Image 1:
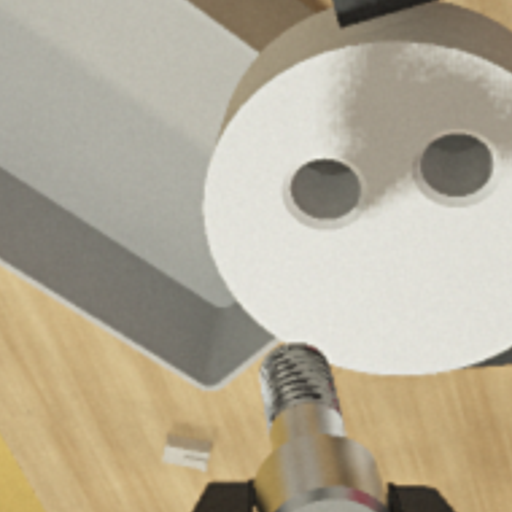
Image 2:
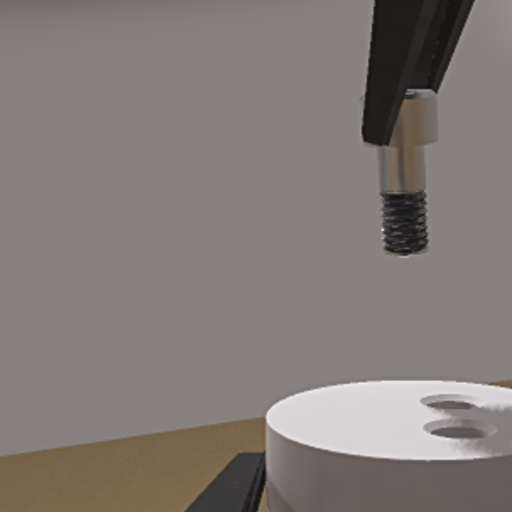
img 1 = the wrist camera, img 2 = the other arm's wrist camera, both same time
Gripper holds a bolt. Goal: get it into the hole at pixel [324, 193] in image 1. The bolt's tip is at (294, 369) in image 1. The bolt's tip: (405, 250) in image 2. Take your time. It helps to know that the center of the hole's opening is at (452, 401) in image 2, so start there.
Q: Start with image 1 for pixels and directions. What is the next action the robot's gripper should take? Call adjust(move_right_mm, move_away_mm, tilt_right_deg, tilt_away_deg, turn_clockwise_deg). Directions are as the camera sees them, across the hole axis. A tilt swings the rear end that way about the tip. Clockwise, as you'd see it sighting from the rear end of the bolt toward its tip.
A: adjust(1.0, -10.6, -12, 1, 0)
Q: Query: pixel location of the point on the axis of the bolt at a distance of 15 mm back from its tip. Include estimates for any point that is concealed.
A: (308, 442)
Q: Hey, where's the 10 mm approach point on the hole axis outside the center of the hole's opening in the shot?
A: (320, 227)
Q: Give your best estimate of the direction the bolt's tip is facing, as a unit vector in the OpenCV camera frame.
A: [-0.07, -0.48, 0.88]
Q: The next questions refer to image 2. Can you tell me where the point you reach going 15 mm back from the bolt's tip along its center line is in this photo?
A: (402, 179)
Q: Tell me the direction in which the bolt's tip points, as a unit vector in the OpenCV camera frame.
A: [0.06, 0.97, 0.25]
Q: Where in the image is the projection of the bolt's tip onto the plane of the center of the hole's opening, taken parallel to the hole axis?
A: (405, 395)
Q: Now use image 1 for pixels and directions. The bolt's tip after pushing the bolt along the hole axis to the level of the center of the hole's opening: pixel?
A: (310, 250)
